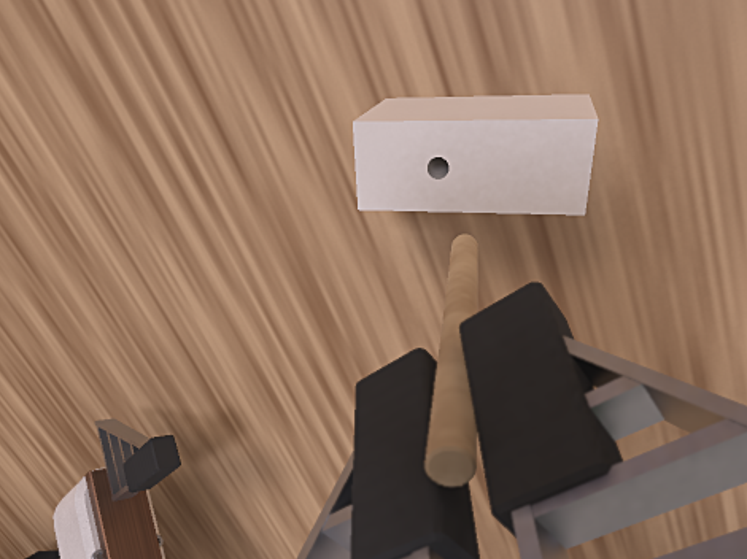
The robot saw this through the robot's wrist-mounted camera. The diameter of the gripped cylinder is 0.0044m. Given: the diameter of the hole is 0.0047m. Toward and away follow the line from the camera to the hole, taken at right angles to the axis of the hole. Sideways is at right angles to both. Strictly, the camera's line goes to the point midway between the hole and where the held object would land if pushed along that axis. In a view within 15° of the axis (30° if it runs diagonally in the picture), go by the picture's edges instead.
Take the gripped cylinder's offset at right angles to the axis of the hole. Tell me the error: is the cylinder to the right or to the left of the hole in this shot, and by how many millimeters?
To the right, 11 millimeters
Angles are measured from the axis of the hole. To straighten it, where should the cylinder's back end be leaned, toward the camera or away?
It should be leaned away from the camera.
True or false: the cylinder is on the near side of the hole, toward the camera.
False
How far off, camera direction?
1 mm too far from the camera.
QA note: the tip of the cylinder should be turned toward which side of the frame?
Right
